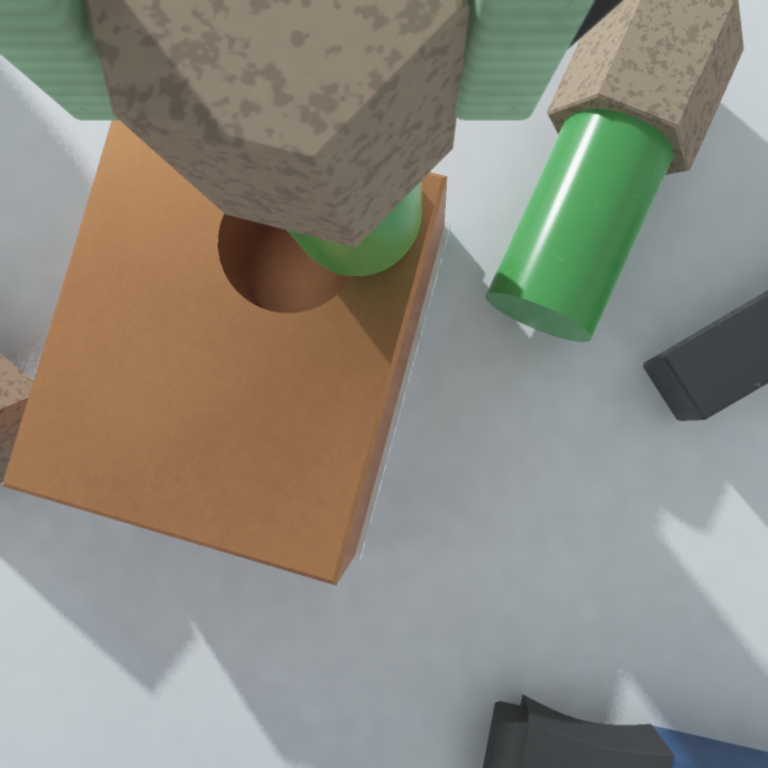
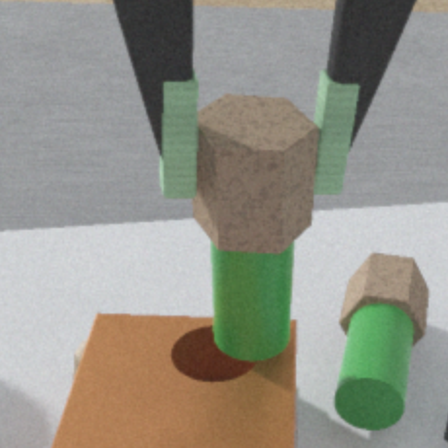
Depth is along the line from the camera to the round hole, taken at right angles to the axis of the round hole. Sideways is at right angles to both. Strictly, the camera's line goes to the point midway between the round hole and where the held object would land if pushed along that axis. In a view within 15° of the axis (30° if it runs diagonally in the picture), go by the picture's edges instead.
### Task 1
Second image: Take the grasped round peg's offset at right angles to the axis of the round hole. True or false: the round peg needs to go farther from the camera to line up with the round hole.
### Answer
False
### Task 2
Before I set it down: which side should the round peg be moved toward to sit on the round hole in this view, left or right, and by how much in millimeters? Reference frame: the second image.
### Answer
Left, 12.1 millimeters
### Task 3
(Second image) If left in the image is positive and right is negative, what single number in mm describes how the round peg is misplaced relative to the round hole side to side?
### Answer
-12.1 mm
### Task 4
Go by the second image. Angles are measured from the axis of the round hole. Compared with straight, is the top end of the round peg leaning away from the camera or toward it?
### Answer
Toward
